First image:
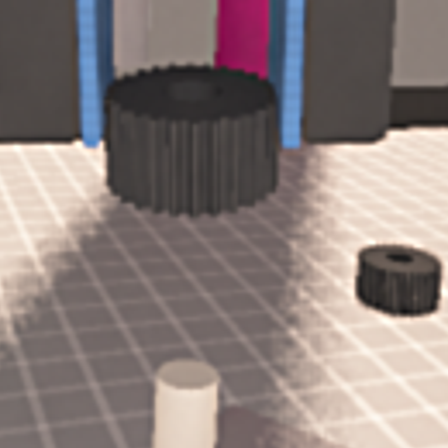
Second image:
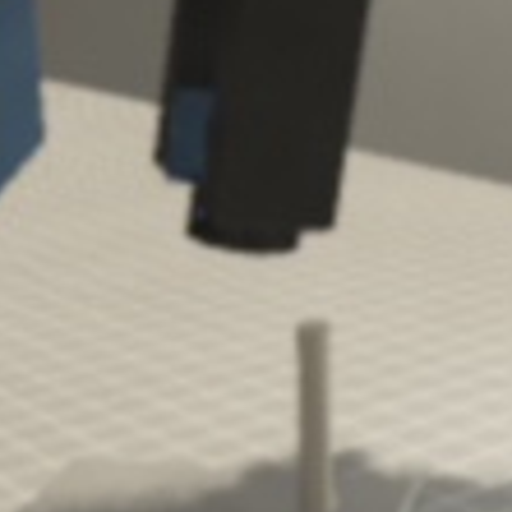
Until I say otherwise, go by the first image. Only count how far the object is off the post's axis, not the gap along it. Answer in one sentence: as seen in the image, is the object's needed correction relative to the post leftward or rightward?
Its needed correction is rightward.
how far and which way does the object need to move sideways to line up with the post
0.6 mm right
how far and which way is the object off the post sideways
0.6 mm left
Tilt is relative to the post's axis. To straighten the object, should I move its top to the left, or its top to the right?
Top to the right
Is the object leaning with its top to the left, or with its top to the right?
Top to the left
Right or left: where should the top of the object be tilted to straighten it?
right
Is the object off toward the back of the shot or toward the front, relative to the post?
Toward the back
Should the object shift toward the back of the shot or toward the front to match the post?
Toward the front
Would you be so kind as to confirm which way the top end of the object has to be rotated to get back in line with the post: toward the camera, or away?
Away
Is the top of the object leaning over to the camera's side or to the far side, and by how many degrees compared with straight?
To the camera's side, 9 degrees.
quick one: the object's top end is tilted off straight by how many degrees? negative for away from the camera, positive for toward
+9°
